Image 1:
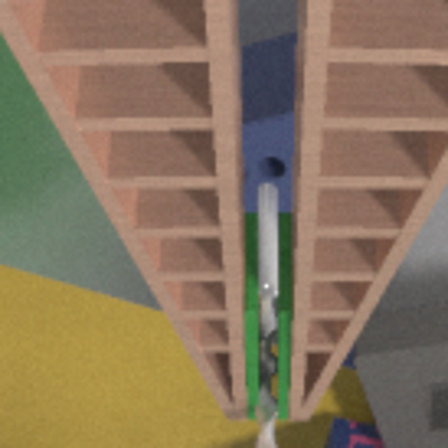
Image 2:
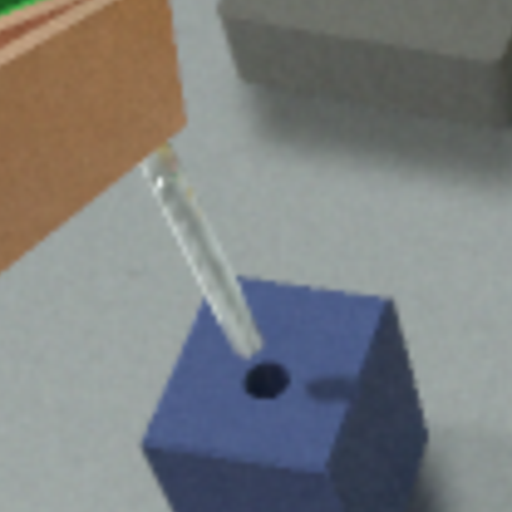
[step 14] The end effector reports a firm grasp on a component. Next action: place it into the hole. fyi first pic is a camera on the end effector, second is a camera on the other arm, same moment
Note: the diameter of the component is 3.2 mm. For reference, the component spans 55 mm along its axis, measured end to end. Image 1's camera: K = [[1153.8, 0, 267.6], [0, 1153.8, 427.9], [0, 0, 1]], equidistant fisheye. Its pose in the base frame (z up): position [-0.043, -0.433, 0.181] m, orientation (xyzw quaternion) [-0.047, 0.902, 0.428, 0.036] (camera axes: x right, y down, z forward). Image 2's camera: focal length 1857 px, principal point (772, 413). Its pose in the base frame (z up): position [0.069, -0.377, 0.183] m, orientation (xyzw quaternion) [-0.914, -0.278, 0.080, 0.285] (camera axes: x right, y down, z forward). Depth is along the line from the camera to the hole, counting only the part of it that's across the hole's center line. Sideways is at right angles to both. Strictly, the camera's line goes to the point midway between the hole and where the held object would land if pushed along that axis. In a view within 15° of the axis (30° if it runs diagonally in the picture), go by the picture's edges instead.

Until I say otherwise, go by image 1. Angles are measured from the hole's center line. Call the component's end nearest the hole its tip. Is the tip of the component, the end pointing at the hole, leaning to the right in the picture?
No

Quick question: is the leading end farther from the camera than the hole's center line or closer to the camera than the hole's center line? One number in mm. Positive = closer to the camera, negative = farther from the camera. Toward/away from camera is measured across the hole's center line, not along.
+1

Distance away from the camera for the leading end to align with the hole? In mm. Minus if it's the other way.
+1
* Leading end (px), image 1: (267, 189)
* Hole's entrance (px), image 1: (271, 167)
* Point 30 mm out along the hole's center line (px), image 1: (250, 289)
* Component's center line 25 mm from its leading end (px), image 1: (267, 294)
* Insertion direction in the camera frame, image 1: [0.11, -0.77, 0.63]
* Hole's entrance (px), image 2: (266, 380)
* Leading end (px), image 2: (249, 346)
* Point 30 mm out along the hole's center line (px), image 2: (195, 185)
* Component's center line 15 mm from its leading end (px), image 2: (199, 244)
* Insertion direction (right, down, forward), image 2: [-0.01, 0.57, 0.82]
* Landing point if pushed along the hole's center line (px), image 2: (263, 384)
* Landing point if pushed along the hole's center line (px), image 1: (271, 165)

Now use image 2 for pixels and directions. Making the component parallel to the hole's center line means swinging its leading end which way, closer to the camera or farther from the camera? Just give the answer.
Farther
